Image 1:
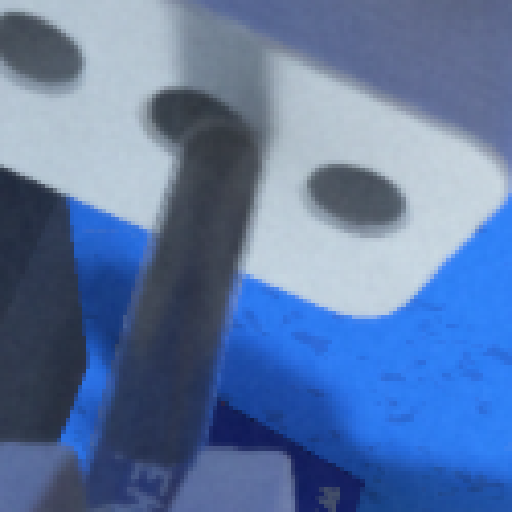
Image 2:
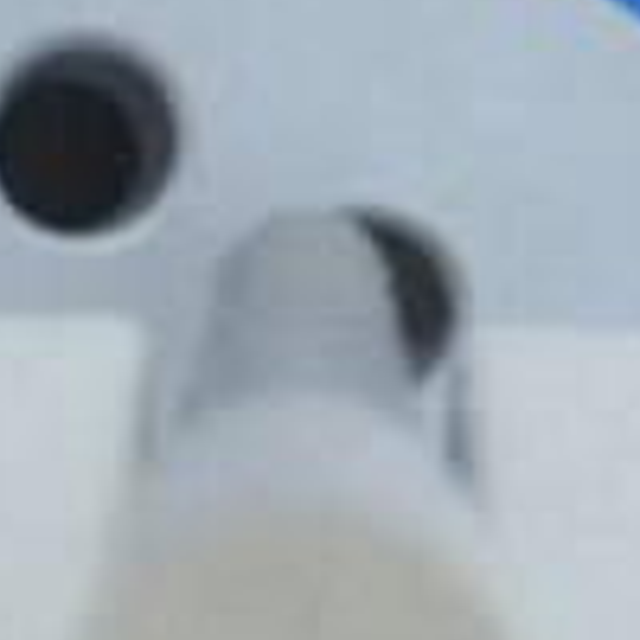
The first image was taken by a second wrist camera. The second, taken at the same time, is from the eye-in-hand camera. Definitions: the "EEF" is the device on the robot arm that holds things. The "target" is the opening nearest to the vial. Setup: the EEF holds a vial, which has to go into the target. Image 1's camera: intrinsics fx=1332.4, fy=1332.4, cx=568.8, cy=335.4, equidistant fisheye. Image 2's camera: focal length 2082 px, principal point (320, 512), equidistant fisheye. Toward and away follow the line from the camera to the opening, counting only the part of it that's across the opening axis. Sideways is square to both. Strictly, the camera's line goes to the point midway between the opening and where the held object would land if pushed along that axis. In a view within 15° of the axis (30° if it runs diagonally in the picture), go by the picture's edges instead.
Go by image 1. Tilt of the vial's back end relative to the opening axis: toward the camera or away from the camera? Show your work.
If it were straight, the vial would be seen about 55° from end-on
It's seen about 44° from end-on
Its back end leans 55 - 44 = 11° toward the camera, so its leading end points away from the camera
Answer: toward
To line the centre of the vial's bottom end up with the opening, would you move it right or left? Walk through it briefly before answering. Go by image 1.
Leading end at (226, 148), opening at (194, 128)
Gap along the axis ≈ 1.0 mm
Pushed straight in, it lands at (229, 140)
Its miss has a component of 36.9 px right
Scale that way ≈ 10.41 px/mm
Offset = 36.9 / 10.41 = 3.5 mm
Answer: left
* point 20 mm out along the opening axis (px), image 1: (121, 302)
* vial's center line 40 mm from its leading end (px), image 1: (133, 509)
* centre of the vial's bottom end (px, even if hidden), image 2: (304, 291)
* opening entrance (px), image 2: (364, 316)
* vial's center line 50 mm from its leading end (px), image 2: (296, 587)
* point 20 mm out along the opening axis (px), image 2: (449, 338)
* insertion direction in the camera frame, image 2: [-0.16, -0.14, 0.98]
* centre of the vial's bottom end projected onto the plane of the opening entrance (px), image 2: (301, 290)
